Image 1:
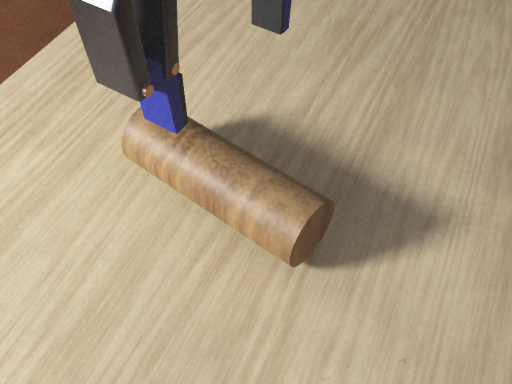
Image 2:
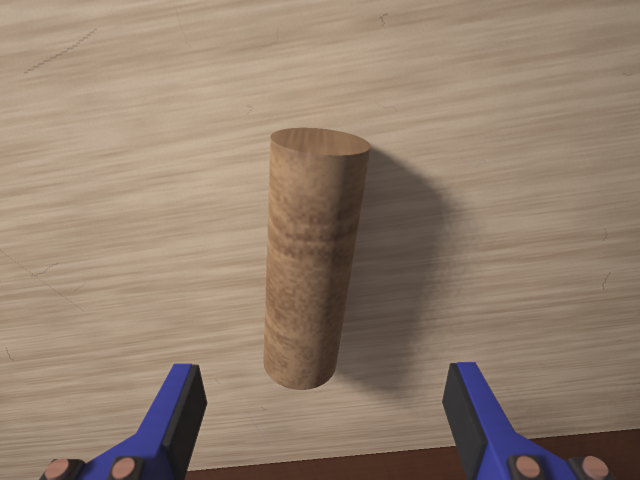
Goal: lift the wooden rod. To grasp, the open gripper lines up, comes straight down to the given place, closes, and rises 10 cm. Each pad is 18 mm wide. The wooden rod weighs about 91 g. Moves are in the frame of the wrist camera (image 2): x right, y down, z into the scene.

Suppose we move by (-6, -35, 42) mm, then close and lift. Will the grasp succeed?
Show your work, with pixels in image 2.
Open fingertips: (218, 265) and (398, 264)
Their height above the table: 36 mm
Way in: clear.
The fingers overlap it by 4 mm from their tips.
They meet a corner or a slope.
That's too steep for friction to hold.
Answer: No
